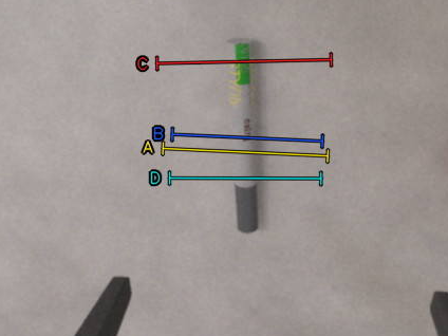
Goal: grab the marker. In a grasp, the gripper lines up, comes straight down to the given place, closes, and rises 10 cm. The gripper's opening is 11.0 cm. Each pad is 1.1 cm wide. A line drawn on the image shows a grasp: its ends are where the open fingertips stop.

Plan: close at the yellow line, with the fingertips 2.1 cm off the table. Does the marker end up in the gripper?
No.
